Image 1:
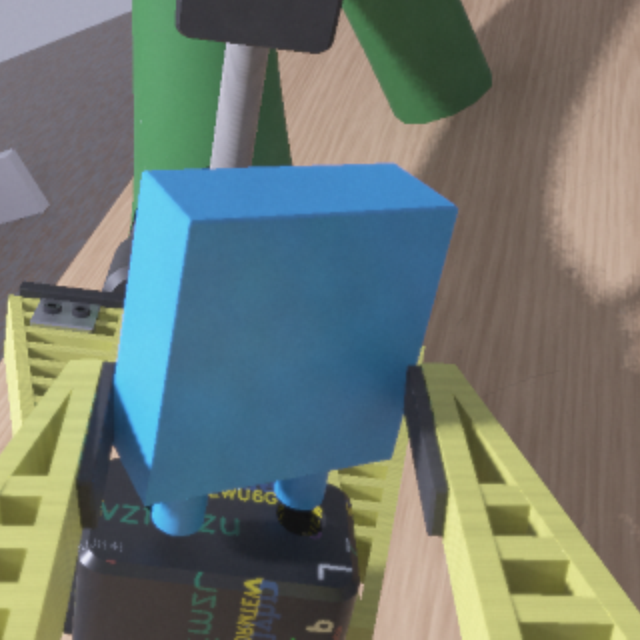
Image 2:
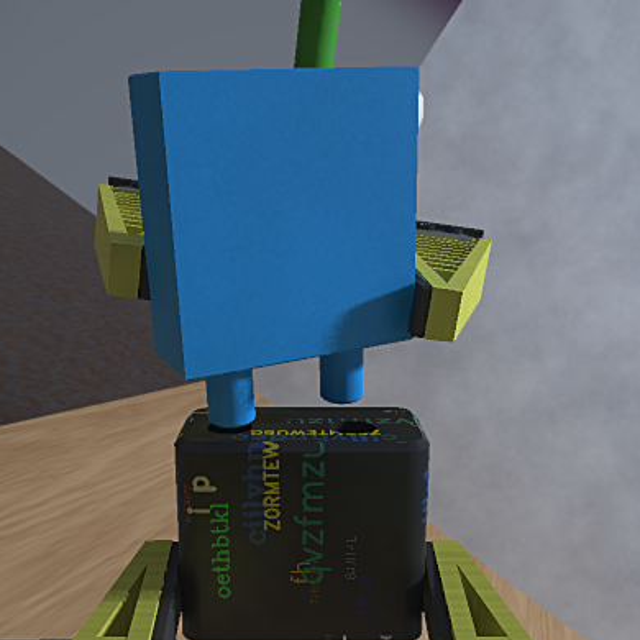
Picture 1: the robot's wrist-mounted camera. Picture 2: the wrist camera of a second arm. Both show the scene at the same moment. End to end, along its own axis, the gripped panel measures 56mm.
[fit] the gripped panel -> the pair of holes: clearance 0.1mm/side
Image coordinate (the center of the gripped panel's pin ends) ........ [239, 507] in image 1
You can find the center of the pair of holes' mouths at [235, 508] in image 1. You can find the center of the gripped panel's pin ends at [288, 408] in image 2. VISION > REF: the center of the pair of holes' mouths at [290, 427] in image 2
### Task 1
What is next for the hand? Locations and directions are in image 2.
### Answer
Swing the gripped panel's rear end 6.0 deg away from the camera, pivoting on its tip. Roll it 26.3 deg clockwise, as seen from its rear end. Move the gripped panel 2.4 mm toward the camera. Then push it straight in.

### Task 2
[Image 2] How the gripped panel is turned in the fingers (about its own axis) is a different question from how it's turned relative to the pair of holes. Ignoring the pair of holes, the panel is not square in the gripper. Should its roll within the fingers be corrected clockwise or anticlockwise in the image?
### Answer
Clockwise

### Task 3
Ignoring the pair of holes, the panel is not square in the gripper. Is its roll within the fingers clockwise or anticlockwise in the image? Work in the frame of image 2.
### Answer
Anticlockwise

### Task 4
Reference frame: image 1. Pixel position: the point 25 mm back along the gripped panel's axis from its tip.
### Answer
[266, 375]

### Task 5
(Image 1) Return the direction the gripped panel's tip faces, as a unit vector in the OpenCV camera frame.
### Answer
[-0.15, 0.92, 0.37]

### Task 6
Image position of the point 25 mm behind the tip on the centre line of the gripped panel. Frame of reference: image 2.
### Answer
[283, 269]

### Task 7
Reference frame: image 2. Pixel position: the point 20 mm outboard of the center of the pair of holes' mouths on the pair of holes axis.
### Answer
[290, 314]

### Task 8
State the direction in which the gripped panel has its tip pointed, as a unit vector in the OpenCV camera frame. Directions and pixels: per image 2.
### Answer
[0.03, 0.93, 0.36]

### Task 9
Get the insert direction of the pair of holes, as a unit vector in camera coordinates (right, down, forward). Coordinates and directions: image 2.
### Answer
[0.00, 0.97, 0.26]

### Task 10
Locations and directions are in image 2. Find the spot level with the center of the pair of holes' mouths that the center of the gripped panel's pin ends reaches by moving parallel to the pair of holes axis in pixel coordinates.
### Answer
[288, 423]

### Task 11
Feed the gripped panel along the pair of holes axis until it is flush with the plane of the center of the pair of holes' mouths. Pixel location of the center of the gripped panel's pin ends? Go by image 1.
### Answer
[237, 519]
